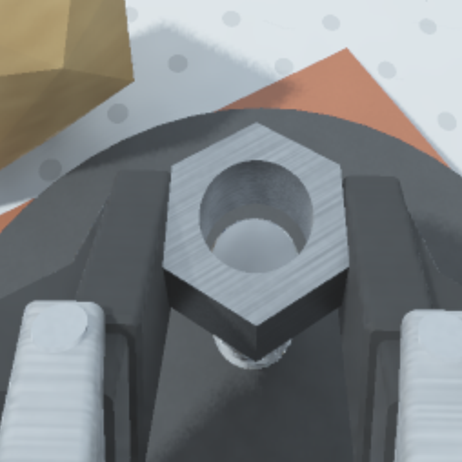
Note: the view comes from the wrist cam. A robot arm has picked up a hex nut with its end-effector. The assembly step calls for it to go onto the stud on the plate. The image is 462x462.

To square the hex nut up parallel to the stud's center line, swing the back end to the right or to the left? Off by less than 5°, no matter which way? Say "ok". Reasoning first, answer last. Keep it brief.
Leading end at [255, 255]
10 mm back along its center line: [256, 214]
If it were straight, that would be at [256, 210]
The difference has a component of 0.1 px to the left
At about 9.18 px/mm, that's 0.1 / 9.18 = 0.0 mm
Its back end leans asin(0.0 / 10) = 0° that way
Answer: ok
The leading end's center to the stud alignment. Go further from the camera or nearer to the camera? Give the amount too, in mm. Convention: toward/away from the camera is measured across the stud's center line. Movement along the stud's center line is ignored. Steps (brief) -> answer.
Leading end at [255, 255], stud at [254, 261]
Gap along the axis ≈ 7.8 mm
Pushed straight on, it lands at [255, 286]
Its miss has a component of 25.3 px nearer to the camera
Scale that way ≈ 8.22 px/mm
Offset = 25.3 / 8.22 = 3.1 mm
Answer: further, 3.1 mm
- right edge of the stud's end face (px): [299, 261]
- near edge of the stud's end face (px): [253, 309]
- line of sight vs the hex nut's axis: 24°
